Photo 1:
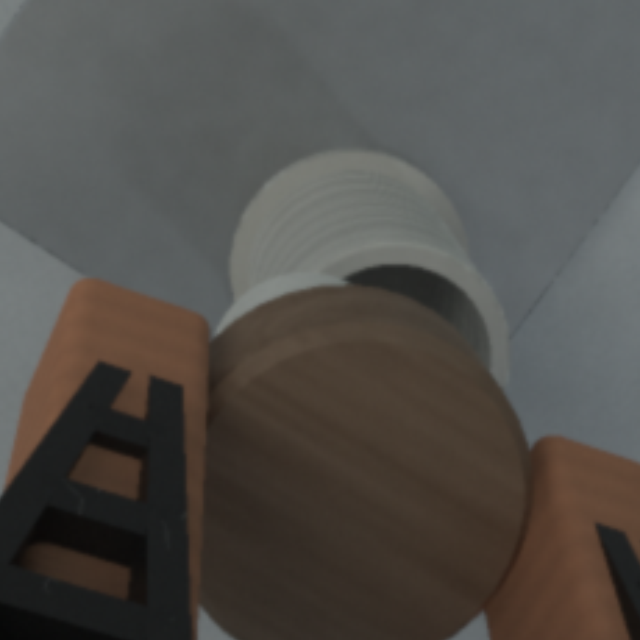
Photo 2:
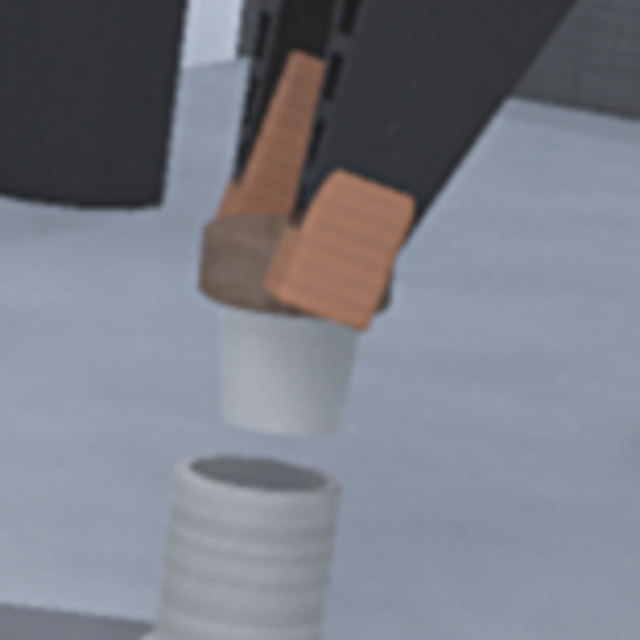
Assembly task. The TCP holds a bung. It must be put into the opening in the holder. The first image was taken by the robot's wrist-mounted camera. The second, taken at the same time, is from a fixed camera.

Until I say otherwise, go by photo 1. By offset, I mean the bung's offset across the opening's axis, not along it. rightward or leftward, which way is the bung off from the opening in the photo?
leftward
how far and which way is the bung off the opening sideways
8 mm left
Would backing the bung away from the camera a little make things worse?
No
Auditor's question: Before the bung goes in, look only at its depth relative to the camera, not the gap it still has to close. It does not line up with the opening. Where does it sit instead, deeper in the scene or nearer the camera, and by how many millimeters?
Nearer the camera, 7 mm
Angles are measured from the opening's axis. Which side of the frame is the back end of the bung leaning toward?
Right
